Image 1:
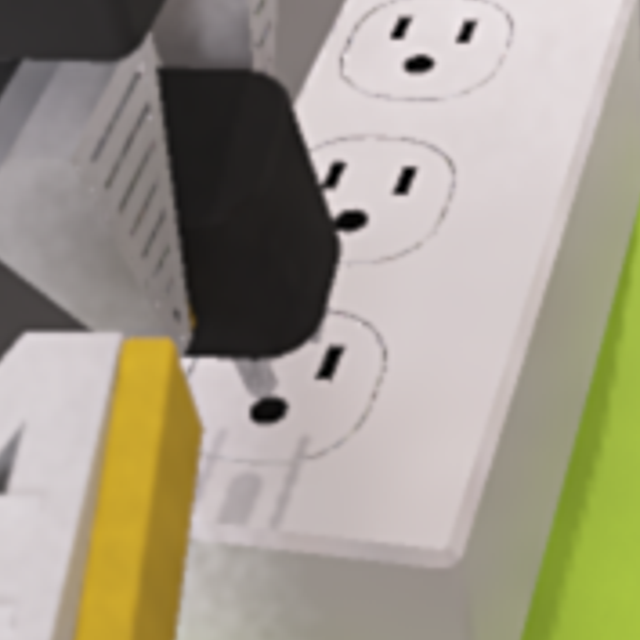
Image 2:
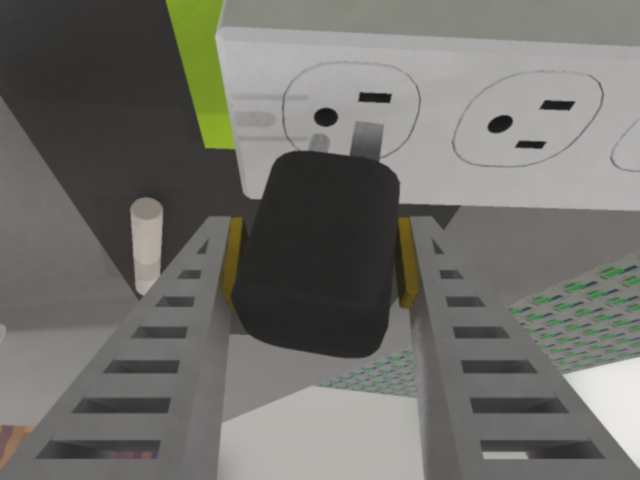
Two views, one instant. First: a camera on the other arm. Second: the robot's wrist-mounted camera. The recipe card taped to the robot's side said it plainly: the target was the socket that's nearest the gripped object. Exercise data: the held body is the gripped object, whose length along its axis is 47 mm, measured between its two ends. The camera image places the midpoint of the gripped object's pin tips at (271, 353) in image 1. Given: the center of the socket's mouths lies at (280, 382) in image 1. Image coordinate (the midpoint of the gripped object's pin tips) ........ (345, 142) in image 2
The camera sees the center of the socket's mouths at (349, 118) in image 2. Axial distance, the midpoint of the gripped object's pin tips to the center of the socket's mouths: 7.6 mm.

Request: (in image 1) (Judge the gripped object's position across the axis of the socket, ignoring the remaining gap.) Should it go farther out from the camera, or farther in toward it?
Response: Farther out from the camera, 1 mm.
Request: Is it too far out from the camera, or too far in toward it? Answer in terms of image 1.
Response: Too far in toward the camera, 1 mm.
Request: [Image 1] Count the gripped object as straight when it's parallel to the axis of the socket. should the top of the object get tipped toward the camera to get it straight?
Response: no
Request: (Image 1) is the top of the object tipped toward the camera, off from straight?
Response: yes
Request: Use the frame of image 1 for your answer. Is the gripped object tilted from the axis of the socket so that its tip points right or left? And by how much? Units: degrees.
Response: 5 degrees right
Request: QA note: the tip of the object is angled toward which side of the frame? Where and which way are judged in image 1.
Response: Right
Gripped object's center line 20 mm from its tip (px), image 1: (234, 270)
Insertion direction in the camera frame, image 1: [0.08, 0.67, 0.74]
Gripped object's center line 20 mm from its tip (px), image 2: (332, 209)
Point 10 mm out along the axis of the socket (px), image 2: (351, 148)
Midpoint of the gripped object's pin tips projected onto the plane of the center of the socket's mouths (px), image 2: (344, 120)
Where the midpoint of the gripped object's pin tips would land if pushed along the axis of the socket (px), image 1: (282, 389)
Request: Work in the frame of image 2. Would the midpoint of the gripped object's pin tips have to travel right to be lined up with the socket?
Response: Yes
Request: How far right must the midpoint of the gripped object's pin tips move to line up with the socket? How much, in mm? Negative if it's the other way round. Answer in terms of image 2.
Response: 1
